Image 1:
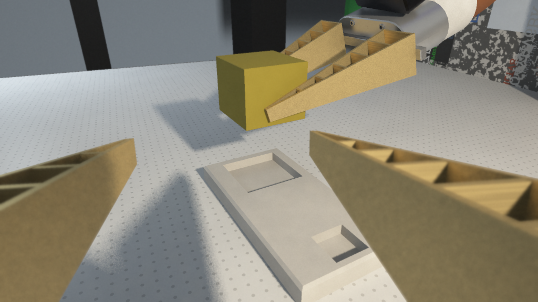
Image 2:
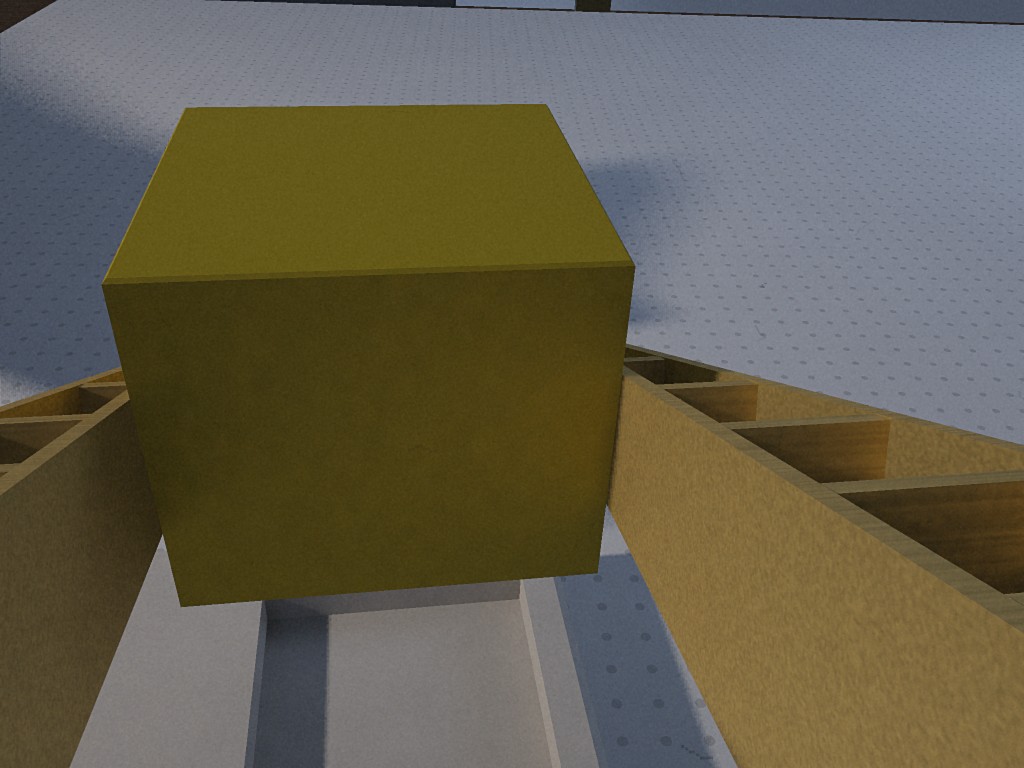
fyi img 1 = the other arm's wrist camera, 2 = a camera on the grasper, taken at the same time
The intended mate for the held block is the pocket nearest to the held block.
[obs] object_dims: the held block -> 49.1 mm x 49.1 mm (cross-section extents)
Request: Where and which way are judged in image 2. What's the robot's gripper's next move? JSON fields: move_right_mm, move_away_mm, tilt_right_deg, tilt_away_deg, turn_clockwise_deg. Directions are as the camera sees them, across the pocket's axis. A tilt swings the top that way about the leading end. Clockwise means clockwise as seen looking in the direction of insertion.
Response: {"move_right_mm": -0.1, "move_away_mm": 0.2, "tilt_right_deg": 0, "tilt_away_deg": 0, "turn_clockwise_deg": 0}

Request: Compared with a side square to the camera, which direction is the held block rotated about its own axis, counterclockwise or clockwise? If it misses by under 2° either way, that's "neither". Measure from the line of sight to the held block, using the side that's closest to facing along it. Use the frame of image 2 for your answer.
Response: neither
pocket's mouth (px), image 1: (261, 170)
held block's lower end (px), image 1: (261, 114)
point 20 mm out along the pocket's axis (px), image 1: (261, 149)
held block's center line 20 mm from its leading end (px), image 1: (260, 89)
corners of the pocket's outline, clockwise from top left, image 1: (222, 165), (272, 152), (302, 176), (248, 192)
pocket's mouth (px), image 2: (399, 688)
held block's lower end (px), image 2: (389, 461)
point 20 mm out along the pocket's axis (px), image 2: (395, 608)
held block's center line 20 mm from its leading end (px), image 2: (382, 340)
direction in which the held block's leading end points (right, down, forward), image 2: [-0.03, 0.83, 0.56]
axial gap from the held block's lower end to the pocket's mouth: 50.2 mm
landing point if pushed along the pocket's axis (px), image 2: (400, 689)
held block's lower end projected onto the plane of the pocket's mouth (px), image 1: (261, 170)
